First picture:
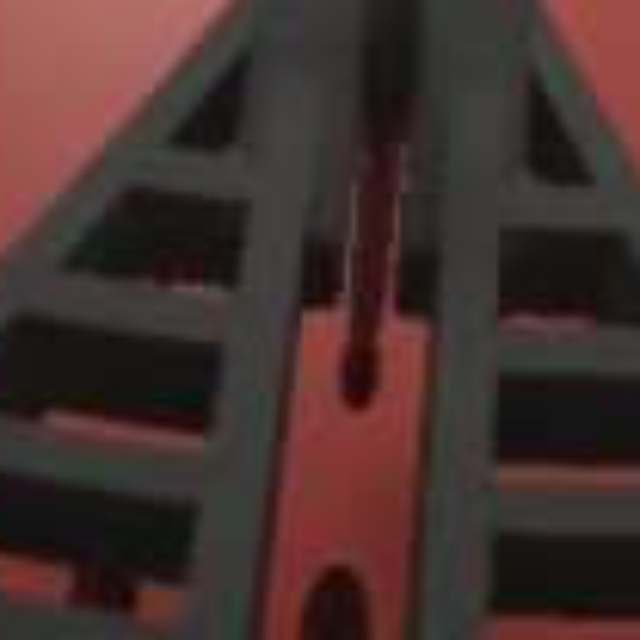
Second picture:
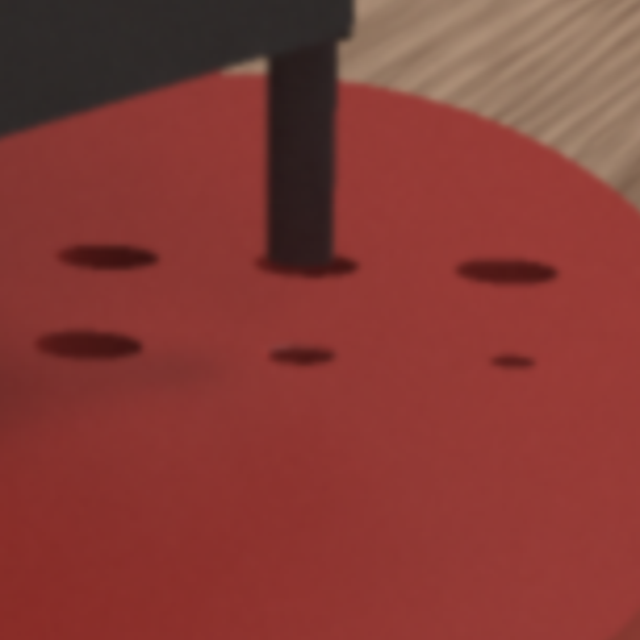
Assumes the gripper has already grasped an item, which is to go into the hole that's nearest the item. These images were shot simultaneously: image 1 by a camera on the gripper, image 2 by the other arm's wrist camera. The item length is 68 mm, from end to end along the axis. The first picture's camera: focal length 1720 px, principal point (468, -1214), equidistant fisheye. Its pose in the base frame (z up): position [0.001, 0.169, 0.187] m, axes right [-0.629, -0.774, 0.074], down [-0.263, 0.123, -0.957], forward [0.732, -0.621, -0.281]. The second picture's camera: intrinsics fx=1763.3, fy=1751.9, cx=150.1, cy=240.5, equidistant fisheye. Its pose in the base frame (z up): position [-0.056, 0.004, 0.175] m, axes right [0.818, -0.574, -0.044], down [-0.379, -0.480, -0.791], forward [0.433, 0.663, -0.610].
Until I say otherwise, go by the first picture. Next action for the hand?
It's lined up and straight, so push it straight in.

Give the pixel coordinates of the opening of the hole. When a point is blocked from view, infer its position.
(360, 370)

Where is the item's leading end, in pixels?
(365, 311)

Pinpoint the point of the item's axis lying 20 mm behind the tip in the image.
(376, 208)

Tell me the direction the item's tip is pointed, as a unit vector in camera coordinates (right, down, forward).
[-0.08, 0.96, 0.28]

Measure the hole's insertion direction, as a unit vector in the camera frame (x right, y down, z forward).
[-0.07, 0.96, 0.28]

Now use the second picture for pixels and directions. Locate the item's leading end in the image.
(299, 261)

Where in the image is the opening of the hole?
(299, 354)

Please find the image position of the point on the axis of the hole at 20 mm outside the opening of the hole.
(300, 223)

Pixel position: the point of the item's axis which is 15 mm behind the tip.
(301, 156)

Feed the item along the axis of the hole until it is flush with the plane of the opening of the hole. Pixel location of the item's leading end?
(298, 354)

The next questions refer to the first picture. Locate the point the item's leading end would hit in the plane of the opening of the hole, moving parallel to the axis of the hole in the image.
(360, 370)
